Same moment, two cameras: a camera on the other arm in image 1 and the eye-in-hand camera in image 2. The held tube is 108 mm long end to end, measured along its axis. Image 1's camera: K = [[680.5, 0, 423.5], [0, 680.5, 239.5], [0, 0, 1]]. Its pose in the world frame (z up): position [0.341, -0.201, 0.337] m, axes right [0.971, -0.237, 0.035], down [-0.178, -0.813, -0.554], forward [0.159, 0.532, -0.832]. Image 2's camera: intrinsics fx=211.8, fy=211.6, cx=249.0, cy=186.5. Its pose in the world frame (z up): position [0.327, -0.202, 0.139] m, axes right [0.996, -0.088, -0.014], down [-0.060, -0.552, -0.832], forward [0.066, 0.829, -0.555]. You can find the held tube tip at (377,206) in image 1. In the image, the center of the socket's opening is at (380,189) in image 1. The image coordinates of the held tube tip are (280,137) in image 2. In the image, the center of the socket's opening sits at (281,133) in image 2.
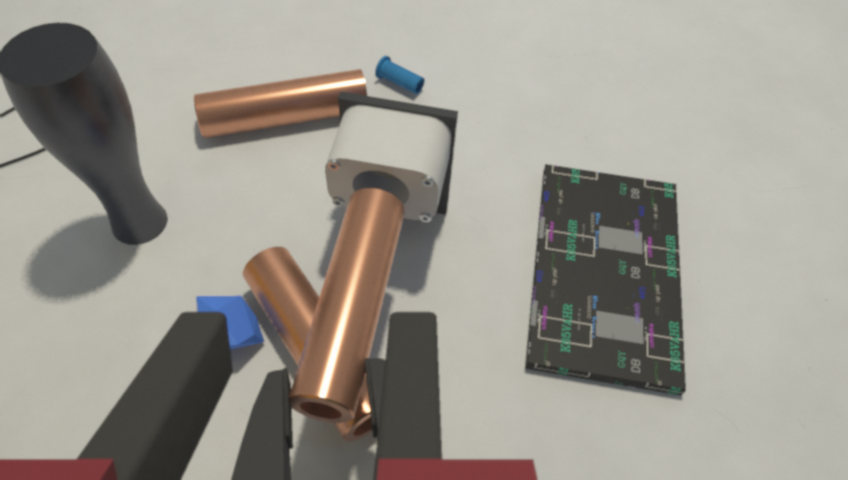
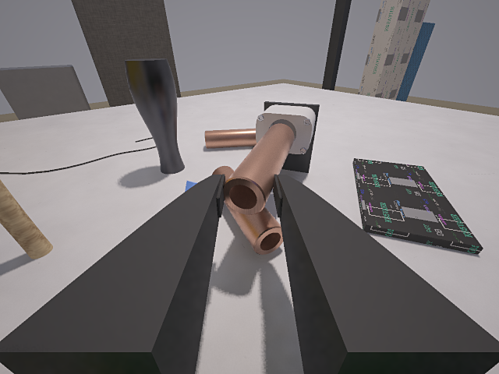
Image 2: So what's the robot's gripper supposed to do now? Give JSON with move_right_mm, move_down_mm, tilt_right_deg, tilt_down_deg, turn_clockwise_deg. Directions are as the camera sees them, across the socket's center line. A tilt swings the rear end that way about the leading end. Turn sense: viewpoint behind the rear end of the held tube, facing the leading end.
{"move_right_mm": -0.4, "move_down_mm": -0.4, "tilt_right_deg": -1, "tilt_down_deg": 0, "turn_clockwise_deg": 0}
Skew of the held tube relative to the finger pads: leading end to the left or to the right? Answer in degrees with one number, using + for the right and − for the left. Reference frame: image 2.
19.0
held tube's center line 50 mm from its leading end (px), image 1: (353,291)
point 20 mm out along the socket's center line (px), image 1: (371,221)
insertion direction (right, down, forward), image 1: [0.19, -0.81, 0.55]
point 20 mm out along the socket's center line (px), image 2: (277,140)
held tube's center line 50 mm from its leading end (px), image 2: (267,158)
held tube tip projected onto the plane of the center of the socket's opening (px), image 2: (282,134)
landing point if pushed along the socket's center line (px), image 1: (381,190)
